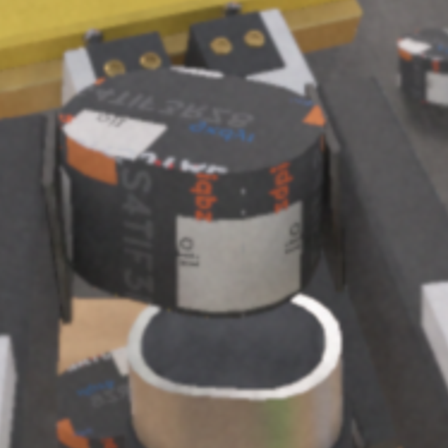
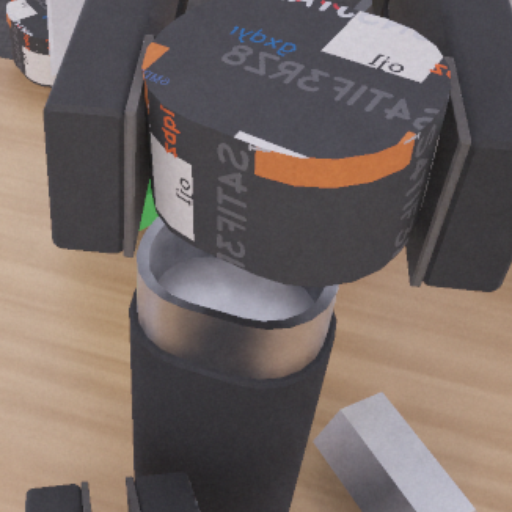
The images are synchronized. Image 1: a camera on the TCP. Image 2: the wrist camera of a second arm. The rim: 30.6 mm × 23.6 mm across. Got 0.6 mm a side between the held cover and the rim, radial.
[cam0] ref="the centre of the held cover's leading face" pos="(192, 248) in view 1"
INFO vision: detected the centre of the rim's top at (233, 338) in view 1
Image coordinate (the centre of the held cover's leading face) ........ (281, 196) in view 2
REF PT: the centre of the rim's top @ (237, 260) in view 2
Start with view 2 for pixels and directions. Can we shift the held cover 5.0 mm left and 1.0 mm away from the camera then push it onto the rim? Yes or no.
No. Tilt the held cover's rear end 3° right, pivoting on its lower end. Turn it 15° counterclockwise, as seen from its rear end. Then make that move, and slide it straight on.

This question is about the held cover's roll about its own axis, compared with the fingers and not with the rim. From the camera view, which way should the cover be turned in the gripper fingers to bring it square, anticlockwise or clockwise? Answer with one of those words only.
anticlockwise

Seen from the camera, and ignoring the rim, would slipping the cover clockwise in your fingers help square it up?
No
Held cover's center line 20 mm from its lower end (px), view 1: (191, 119)
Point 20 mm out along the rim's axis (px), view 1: (225, 215)
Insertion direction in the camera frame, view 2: [0.03, 0.63, 0.77]
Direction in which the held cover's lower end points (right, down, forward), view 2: [0.09, 0.63, 0.77]
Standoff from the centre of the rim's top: 14.6 mm
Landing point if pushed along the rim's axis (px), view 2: (270, 269)
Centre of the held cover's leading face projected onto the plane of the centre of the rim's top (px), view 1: (198, 337)
